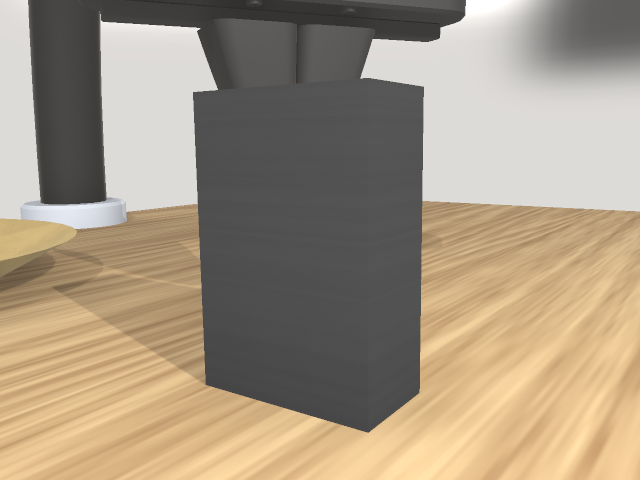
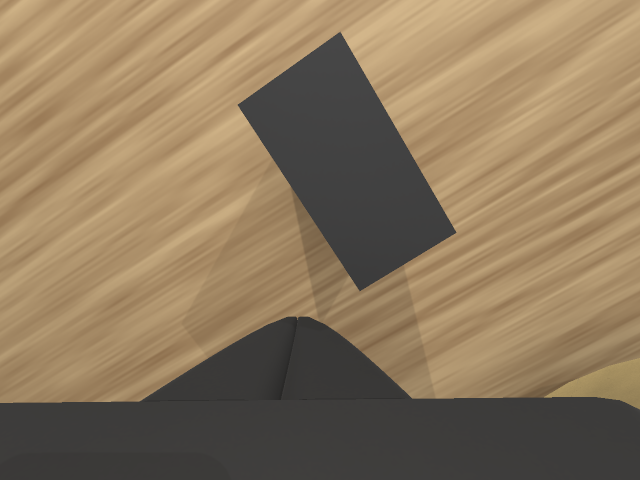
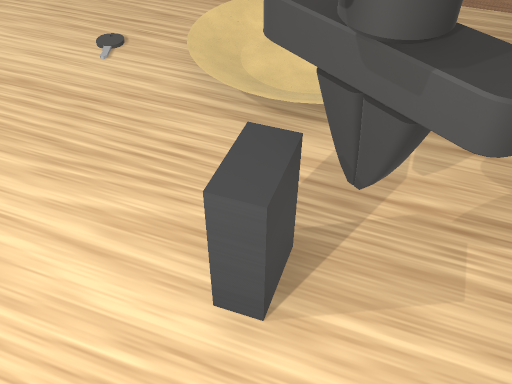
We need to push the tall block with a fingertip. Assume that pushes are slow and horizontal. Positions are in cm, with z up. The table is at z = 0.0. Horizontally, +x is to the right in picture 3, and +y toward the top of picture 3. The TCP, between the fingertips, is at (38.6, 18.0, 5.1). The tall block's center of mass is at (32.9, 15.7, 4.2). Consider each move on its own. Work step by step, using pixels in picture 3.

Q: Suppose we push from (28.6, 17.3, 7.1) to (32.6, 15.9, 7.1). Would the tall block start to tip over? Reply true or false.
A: Center of mass: (255, 223)
Path: (169, 160) to (249, 179)
The push is 7.1 cm up, and the edge of the base is 1.4 cm past the center of mass.
Tipping takes table friction over about 0.2, and most tables have more.
Answer: true

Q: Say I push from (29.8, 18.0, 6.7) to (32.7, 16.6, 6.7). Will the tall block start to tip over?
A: Center of mass: (255, 223)
Path: (194, 157) to (252, 176)
The push is 6.7 cm up, and the edge of the base is 1.7 cm past the center of mass.
Tipping takes table friction over about 0.3, and most tables have more.
Answer: Yes

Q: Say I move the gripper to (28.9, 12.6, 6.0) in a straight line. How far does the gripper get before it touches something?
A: Path of the gripper's tip: (361, 181) to (164, 246)
Height above the table: 5.1 cm to 6.0 cm
After 1.8 cm, a finger hits the tall block at (302, 133).
Answer: About 1.8 cm
